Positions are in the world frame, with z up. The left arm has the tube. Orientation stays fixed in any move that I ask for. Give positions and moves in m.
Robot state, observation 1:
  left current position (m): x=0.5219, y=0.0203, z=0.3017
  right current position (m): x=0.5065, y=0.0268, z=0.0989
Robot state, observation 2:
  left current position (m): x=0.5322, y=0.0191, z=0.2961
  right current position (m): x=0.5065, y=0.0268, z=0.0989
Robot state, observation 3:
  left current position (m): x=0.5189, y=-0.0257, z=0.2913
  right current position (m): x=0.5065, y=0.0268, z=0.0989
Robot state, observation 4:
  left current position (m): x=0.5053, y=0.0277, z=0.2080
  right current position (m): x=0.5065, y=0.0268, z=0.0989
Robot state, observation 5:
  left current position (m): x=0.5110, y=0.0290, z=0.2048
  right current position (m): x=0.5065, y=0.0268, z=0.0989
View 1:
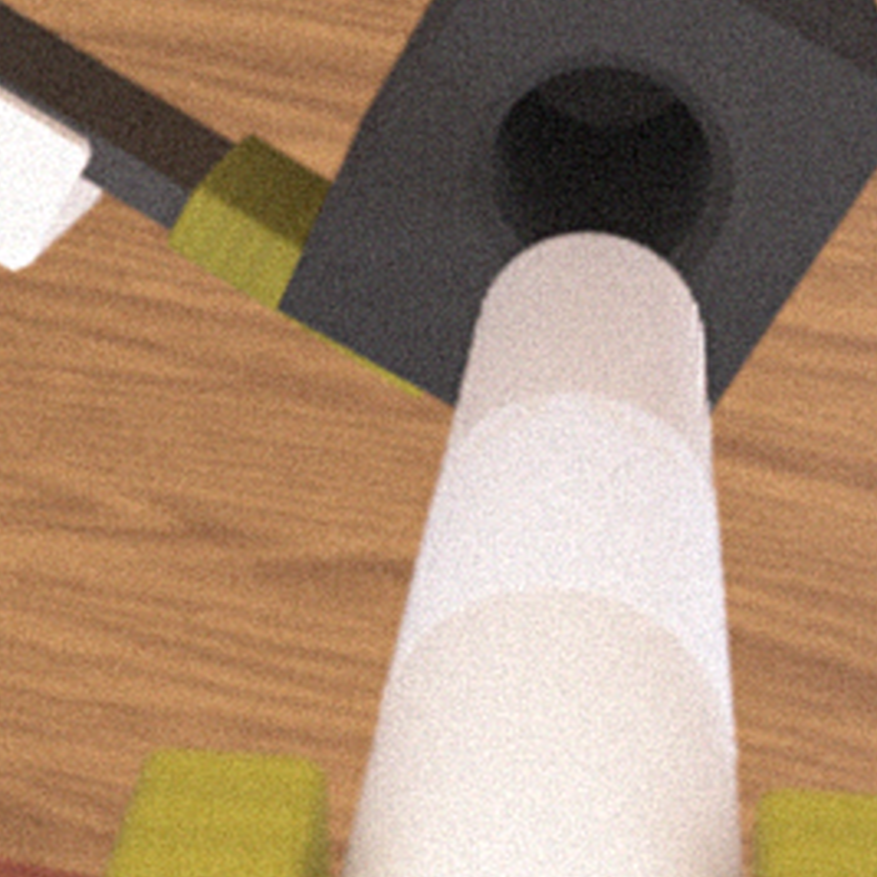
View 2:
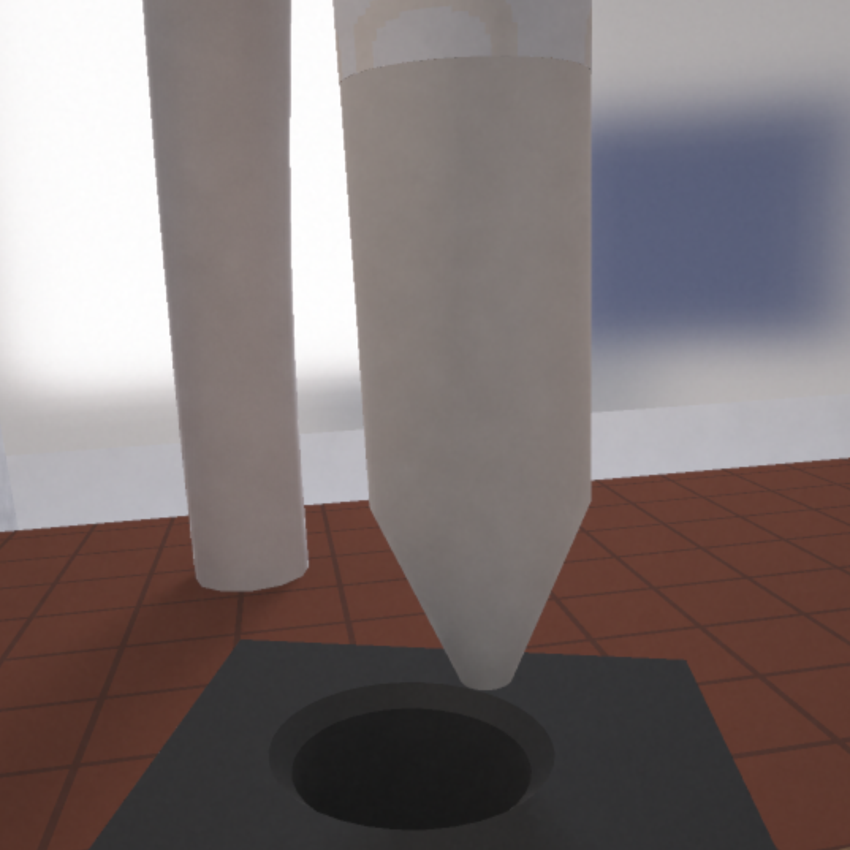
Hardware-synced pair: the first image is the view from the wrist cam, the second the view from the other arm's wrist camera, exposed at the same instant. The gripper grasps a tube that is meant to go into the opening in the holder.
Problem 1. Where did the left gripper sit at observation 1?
x=0.5219, y=0.0203, z=0.3017
